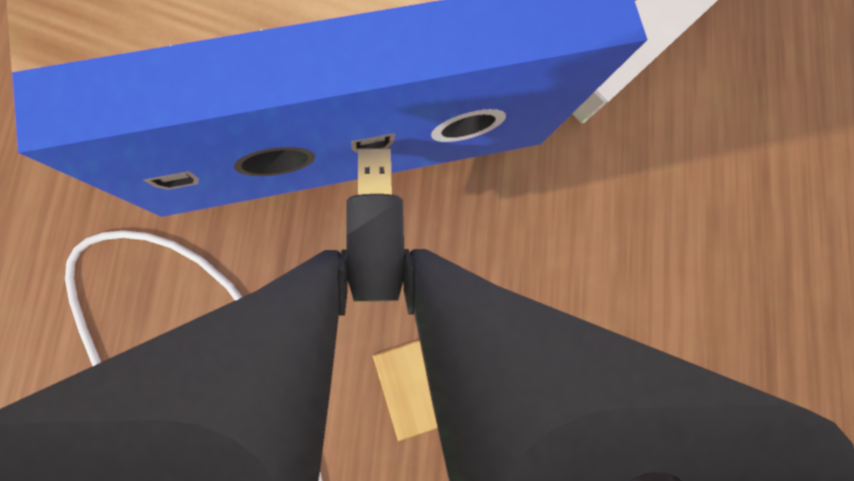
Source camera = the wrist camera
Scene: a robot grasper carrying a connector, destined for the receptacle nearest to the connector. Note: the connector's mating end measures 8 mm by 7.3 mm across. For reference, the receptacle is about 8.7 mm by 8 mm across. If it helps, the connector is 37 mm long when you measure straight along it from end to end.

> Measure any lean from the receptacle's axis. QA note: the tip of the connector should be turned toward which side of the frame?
Left

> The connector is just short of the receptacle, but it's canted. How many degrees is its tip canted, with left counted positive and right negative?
-11°
